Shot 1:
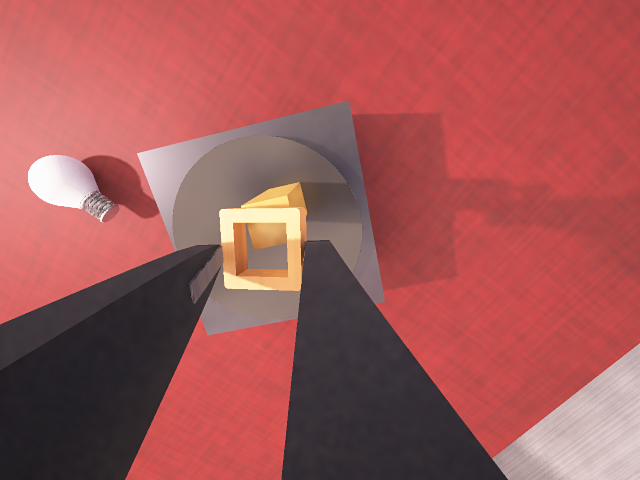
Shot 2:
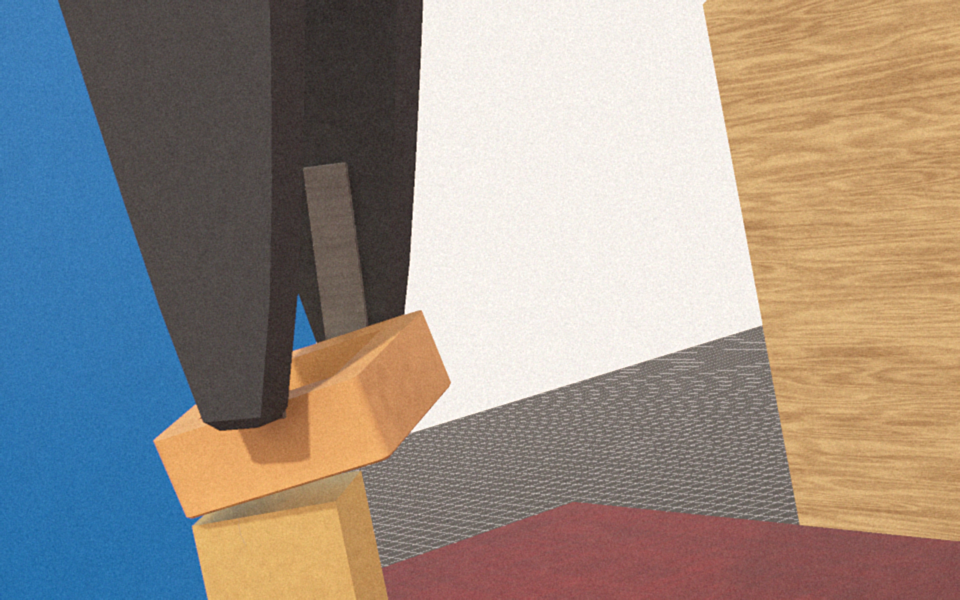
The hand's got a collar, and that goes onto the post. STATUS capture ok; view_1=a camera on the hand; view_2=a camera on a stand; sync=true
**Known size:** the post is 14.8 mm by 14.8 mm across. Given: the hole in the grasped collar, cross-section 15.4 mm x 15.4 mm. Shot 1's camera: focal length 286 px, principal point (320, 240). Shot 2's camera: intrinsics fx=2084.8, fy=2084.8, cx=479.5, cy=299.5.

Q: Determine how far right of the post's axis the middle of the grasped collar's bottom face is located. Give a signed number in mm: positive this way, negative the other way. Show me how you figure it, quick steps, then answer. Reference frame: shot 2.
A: Leading end at (323, 450), post at (279, 497)
Gap along the axis ≈ 4.1 mm
Pushed straight on, it lands at (332, 489)
Its miss has a component of 53.5 px right
Scale that way ≈ 9.82 px/mm
Offset = 53.5 / 9.82 = 5.4 mm
So: 5.4

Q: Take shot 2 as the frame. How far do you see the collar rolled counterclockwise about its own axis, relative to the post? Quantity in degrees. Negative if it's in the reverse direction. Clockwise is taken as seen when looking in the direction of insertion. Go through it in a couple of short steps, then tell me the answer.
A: Across its leading end, its midline runs from (227, 479) to (423, 419)
Matched to the post, that would run from (221, 486) to (428, 412)
So it's rolled about 11° clockwise
So: -11

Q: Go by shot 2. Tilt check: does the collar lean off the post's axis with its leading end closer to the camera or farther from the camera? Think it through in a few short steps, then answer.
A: If it were straight, the collar would be seen about 81° from end-on
It's seen about 78° from end-on
Its back end leans 81 - 78 = 3° closer to the camera, so its leading end points farther from the camera
So: farther

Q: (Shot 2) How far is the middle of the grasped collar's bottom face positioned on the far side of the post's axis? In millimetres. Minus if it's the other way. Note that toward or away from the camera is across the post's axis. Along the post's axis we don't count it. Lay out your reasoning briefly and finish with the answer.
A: Shot 2: leading end at (323, 450), post at (279, 497)
Shot 1: leading end at (270, 245), post at (270, 223)
Let g be the gap along the axis, d the offset away from shot 2's camera, and s the offset to the right in shot 2
s ≈ 5.4 mm
In shot 2 it looks 3.7 mm out along the axis: 0.98 g + 0.17 d = 3.7
In shot 1 it looks 5.2 mm out along the axis: 0.3 g - 0.88 d + 0.38 s = 5.2
Solving: g = 4.2 mm, d = -2.2 mm
So: -2.2

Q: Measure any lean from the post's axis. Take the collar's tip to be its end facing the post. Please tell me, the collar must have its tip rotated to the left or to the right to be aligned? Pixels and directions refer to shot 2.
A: To the left.

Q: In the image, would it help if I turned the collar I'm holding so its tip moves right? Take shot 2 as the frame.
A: No

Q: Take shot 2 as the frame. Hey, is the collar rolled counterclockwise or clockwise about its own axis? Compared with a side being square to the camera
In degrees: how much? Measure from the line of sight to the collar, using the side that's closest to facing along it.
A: 26° clockwise

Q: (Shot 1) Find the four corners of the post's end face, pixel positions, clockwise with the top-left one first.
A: (241, 205), (287, 195), (298, 240), (254, 249)

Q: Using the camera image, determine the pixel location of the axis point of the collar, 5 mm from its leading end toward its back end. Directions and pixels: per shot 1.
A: (264, 247)

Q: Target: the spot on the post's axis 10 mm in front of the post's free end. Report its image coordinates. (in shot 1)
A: (263, 231)

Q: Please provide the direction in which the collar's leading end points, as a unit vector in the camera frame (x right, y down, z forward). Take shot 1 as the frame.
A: [0.15, -0.15, 0.98]

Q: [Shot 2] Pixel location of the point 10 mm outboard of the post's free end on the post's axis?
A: (258, 402)

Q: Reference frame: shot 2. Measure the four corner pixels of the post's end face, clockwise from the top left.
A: (192, 526), (226, 493), (361, 470), (335, 501)

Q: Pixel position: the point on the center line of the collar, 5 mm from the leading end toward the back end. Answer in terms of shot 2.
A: (305, 405)

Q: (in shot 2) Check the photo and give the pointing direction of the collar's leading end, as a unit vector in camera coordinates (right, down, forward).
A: [0.37, 0.91, 0.18]

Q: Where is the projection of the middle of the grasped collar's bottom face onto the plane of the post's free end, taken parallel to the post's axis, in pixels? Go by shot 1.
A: (272, 241)

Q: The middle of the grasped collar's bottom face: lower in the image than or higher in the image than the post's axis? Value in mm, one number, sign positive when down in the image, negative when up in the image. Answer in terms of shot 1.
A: 5.8

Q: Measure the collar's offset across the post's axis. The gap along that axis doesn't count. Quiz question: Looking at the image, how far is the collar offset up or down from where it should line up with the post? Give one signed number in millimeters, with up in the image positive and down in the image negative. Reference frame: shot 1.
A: -5.8 mm

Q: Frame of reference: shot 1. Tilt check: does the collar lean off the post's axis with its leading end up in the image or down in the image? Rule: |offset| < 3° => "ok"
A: down
